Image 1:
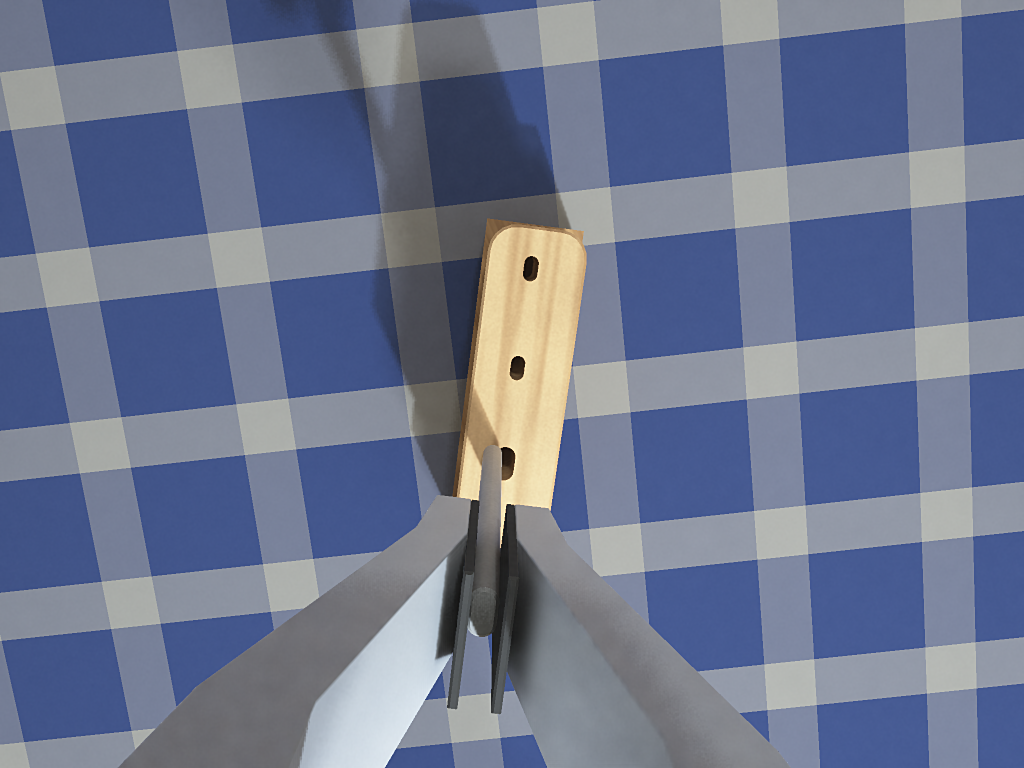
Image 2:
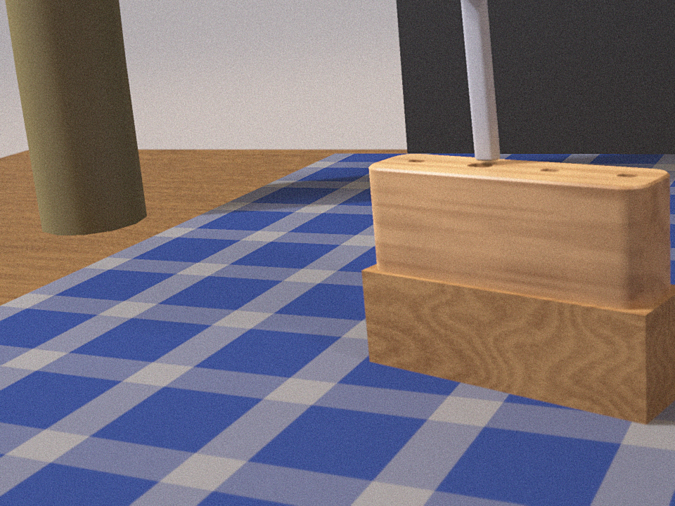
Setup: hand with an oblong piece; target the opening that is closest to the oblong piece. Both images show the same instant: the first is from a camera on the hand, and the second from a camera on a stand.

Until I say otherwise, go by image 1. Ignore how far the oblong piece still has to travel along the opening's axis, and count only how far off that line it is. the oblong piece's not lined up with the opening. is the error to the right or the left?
to the left
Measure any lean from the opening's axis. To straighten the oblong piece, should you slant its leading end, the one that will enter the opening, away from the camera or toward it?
away
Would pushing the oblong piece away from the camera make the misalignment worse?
No
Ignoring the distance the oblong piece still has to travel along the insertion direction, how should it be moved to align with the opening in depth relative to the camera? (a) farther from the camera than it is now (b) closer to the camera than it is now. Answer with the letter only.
a
